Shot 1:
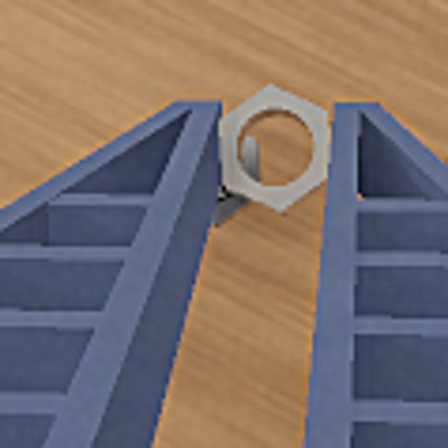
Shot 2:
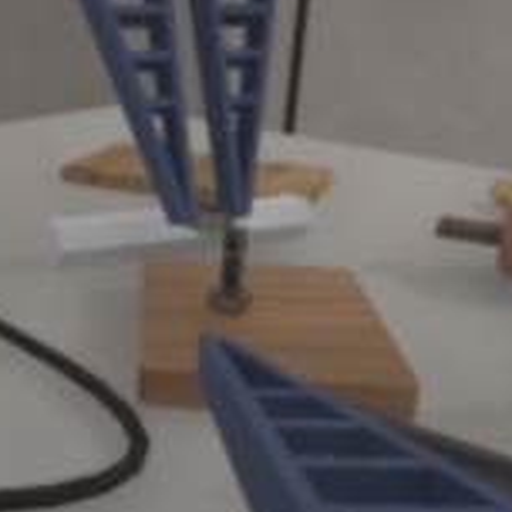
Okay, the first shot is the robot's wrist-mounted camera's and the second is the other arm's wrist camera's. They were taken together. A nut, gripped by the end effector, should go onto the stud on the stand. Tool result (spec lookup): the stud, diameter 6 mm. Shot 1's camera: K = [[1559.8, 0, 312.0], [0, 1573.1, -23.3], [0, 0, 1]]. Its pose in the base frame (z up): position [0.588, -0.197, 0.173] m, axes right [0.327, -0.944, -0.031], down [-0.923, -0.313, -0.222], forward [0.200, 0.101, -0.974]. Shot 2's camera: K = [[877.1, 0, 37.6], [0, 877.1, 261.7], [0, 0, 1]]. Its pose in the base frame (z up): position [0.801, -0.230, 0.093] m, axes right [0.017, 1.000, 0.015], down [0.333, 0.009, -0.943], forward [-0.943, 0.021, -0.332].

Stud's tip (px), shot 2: (236, 227)
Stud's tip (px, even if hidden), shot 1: (193, 151)
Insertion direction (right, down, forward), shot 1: [0.03, 0.22, 0.97]
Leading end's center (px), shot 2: (207, 228)
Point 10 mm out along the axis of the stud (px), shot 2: (240, 187)

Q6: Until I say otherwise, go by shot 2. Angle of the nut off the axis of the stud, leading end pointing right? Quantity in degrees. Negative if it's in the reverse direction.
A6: 0.0
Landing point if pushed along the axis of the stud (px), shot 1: (278, 154)
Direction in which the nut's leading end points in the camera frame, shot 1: [0.03, 0.22, 0.97]
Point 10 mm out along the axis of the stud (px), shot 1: (181, 137)
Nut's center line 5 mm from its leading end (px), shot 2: (209, 208)

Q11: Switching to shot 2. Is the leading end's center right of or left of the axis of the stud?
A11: Left

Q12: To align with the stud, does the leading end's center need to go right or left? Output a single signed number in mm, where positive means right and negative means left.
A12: 6.7
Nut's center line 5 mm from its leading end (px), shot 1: (275, 147)
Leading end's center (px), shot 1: (278, 153)
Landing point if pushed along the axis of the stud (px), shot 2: (207, 229)

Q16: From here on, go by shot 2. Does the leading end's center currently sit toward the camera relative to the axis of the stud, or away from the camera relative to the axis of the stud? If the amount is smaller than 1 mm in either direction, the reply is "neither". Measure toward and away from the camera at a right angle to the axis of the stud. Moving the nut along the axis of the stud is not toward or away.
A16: Toward

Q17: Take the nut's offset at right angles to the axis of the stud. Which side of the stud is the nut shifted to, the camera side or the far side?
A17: The camera side, 3.9 mm.

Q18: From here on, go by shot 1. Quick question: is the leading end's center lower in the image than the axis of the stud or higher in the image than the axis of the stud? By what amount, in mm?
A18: Lower, 0.3 mm
